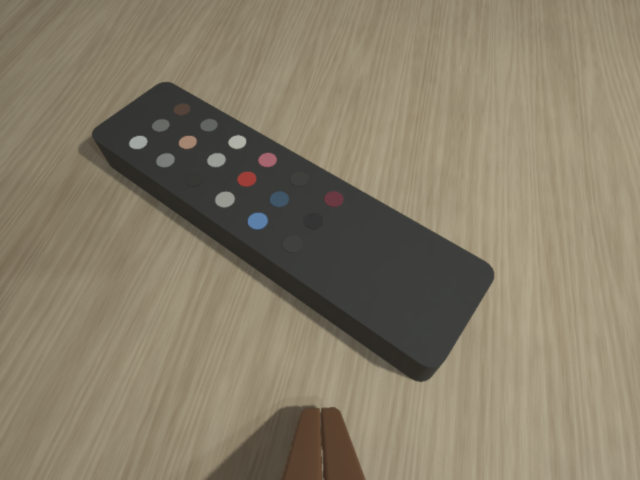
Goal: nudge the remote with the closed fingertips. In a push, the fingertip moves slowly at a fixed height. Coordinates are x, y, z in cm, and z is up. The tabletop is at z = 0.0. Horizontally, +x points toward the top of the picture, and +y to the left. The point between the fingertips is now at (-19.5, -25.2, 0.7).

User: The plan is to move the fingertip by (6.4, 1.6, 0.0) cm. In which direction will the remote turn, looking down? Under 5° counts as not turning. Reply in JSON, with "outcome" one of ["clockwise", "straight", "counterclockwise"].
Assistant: {"outcome": "counterclockwise"}
